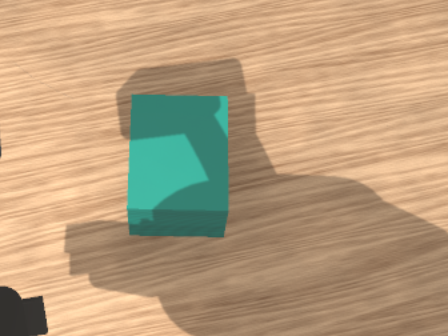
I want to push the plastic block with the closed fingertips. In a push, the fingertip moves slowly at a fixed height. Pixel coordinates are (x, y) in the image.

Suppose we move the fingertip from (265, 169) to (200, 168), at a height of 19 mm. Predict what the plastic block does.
It slides along with almost no turn.
